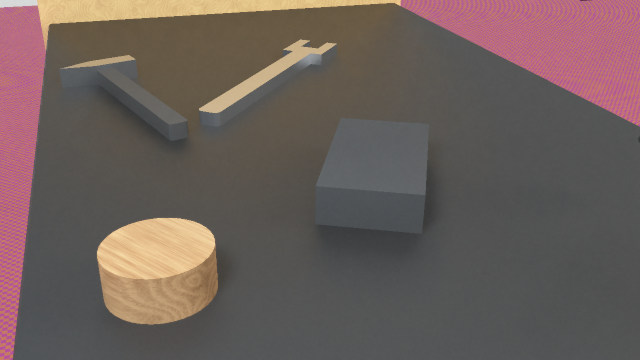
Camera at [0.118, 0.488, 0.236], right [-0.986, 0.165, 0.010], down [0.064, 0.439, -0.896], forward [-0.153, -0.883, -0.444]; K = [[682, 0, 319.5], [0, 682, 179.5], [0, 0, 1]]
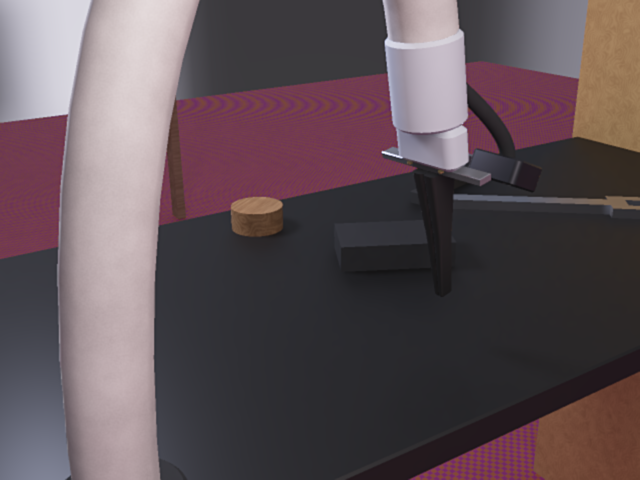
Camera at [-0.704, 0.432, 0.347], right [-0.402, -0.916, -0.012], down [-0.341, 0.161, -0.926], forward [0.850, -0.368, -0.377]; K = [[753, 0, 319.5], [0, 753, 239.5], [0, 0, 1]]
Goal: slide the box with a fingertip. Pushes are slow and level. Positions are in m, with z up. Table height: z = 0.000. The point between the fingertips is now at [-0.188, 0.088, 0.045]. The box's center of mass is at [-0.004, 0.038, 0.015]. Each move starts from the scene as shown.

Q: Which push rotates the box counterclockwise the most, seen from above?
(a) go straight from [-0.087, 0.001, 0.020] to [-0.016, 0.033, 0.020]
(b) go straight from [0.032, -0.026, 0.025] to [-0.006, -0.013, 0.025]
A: (a)

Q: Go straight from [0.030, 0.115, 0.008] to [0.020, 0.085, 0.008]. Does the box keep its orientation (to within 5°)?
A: Yes.

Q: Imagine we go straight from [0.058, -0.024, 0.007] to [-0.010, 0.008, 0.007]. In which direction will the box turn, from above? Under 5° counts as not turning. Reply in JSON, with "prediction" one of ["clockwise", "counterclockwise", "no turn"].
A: {"prediction": "clockwise"}

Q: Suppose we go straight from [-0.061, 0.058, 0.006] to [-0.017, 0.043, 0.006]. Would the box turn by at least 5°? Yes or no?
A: No

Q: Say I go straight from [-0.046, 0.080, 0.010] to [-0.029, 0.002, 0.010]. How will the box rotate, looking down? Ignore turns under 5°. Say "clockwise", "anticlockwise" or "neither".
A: anticlockwise

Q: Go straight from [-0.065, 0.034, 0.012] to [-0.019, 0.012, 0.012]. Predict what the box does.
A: It slides, and turns counterclockwise by about 25° (seen from above).

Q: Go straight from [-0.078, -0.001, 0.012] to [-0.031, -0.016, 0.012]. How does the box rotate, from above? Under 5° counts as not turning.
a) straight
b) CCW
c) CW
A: b

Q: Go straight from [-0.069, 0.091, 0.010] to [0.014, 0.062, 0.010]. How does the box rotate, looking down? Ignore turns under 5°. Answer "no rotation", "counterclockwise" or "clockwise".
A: clockwise

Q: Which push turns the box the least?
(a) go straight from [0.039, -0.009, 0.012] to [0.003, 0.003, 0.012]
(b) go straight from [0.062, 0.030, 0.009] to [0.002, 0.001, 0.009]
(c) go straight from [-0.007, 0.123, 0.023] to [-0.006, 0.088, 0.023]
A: (c)

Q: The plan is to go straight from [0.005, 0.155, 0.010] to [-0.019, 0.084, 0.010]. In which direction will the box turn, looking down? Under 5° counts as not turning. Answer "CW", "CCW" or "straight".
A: CCW
